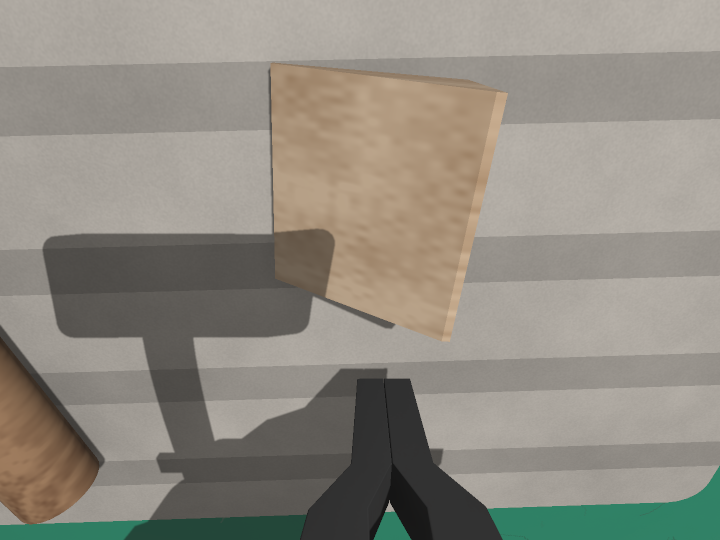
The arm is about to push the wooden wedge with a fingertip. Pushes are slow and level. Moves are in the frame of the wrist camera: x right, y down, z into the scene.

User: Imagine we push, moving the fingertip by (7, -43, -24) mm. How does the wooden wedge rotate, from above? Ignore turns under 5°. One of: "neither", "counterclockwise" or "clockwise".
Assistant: counterclockwise

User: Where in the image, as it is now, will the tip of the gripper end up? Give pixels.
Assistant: (415, 254)

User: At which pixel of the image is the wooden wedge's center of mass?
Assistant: (388, 201)

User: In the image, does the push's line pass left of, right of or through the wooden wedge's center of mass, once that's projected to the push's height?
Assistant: Right of it

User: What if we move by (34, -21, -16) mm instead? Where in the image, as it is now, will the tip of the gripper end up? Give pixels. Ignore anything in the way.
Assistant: (512, 339)

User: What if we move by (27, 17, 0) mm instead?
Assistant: (469, 453)

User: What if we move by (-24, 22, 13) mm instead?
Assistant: (310, 451)
